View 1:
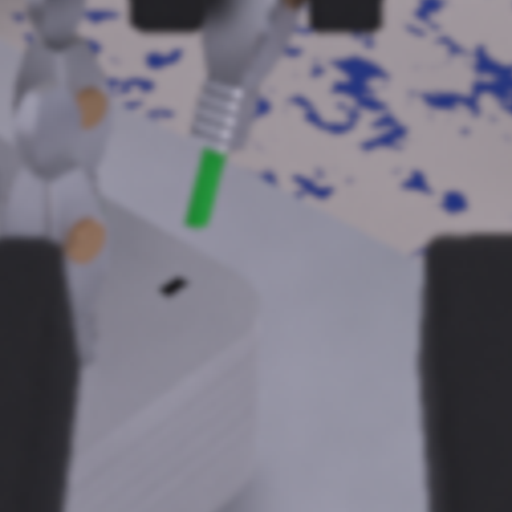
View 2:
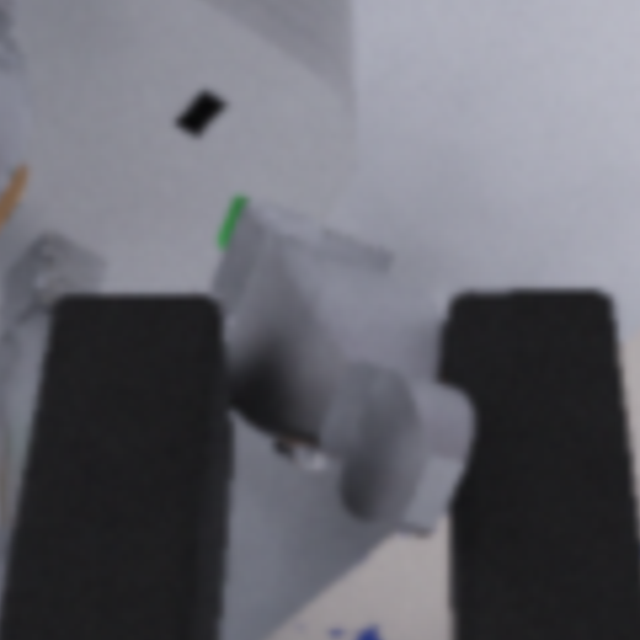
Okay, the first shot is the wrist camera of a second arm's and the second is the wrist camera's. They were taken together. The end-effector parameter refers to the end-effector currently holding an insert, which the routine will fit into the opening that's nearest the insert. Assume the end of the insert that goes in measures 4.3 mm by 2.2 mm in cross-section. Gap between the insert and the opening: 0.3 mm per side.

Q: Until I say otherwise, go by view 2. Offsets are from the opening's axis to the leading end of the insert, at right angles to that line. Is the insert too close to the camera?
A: No.
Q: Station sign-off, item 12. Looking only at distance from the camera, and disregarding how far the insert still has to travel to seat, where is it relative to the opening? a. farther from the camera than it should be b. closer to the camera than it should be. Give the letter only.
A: a
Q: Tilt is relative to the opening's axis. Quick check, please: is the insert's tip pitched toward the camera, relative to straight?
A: No
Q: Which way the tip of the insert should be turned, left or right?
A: It should be turned to the right.
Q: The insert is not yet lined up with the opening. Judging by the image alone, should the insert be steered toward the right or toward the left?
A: Toward the left
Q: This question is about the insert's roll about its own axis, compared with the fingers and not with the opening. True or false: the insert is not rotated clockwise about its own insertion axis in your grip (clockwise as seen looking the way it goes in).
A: False
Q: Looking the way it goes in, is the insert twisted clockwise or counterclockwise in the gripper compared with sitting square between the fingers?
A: It's twisted clockwise in the gripper.
